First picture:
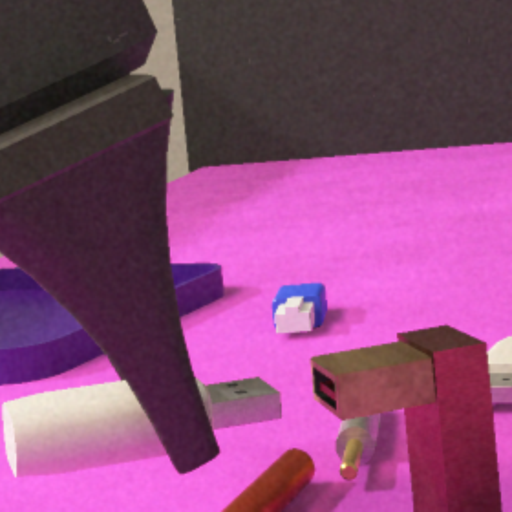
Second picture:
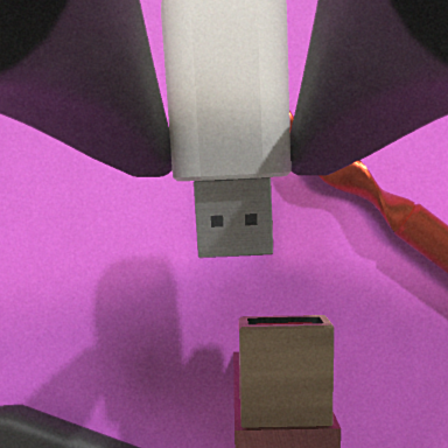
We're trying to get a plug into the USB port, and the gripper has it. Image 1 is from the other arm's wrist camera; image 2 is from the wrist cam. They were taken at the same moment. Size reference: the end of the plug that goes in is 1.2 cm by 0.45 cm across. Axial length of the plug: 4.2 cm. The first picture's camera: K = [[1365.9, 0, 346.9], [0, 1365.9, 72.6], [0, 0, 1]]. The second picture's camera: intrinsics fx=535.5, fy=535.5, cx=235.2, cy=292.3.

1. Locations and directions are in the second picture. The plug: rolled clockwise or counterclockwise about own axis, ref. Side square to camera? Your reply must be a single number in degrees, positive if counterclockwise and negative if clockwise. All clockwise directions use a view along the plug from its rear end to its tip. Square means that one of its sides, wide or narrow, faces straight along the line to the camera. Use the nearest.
0
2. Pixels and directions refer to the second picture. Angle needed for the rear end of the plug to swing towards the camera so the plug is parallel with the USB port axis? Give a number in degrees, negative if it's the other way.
-2
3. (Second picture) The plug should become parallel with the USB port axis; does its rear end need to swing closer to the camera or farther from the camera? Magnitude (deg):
Farther, 2°
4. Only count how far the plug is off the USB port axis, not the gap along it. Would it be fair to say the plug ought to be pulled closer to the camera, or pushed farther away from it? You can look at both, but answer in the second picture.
pushed
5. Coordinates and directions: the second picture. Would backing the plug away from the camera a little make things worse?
No
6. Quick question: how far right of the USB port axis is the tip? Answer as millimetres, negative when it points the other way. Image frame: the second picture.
-8
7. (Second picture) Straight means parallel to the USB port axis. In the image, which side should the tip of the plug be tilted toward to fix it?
Left
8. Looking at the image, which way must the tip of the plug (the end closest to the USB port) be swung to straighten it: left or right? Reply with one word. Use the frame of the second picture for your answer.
left
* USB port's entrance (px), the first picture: (324, 388)
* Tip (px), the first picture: (270, 396)
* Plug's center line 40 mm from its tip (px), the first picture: (25, 436)
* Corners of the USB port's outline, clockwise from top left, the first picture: (312, 366), (334, 381), (337, 411), (314, 394)
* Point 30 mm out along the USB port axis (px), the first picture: (154, 419)
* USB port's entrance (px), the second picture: (284, 320)
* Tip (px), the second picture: (235, 254)
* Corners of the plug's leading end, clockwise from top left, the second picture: (199, 254), (271, 250), (273, 254), (197, 258)
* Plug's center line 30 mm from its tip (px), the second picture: (226, 55)
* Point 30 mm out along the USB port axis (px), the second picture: (284, 137)
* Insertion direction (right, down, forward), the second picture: [0.02, 0.98, 0.19]
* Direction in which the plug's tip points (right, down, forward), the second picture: [0.05, 0.97, 0.22]
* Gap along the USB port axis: 12 mm
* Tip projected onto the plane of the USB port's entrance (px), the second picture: (237, 325)
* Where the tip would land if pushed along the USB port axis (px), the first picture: (337, 384)
